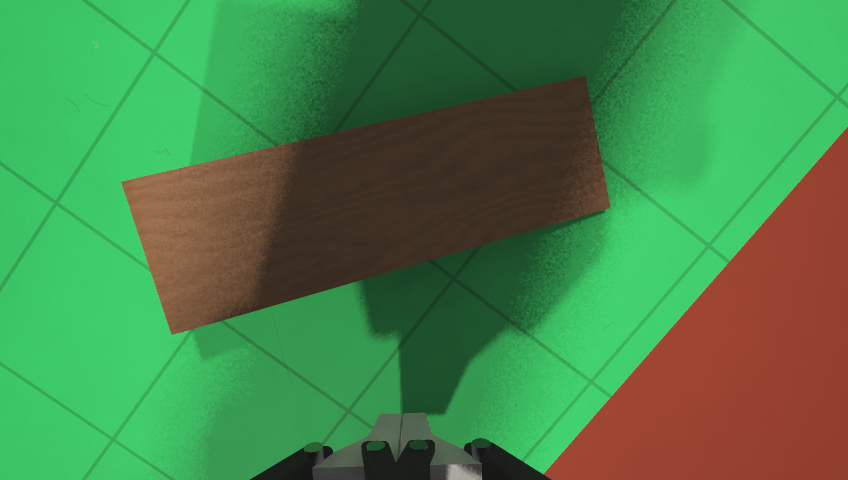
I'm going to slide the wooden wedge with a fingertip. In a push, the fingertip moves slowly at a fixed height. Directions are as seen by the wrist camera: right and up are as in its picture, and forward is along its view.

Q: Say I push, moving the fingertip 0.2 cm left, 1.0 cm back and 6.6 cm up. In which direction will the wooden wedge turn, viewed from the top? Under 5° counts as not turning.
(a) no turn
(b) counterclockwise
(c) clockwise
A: b
